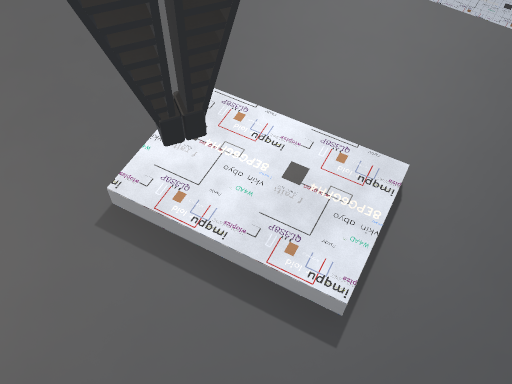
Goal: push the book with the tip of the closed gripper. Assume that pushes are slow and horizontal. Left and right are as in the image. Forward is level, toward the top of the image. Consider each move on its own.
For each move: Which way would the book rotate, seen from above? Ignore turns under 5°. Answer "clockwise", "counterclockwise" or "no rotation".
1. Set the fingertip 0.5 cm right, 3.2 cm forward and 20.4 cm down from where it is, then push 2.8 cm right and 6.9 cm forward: no rotation
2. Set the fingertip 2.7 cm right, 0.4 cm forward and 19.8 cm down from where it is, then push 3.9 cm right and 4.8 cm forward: counterclockwise
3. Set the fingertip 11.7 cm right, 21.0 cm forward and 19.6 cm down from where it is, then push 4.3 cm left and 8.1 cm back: clockwise
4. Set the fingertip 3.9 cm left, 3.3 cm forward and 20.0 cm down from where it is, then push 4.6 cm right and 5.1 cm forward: no rotation
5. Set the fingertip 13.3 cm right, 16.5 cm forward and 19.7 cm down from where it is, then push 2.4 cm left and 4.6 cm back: clockwise
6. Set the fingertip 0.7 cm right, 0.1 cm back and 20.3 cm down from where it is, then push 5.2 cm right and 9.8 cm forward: counterclockwise
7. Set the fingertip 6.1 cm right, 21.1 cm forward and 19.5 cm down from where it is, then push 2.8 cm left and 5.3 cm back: counterclockwise
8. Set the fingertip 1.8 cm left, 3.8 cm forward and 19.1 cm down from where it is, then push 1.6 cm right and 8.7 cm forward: clockwise
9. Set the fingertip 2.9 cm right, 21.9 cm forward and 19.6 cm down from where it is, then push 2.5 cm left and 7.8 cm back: counterclockwise
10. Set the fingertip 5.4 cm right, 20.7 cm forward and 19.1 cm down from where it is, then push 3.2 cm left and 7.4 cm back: counterclockwise
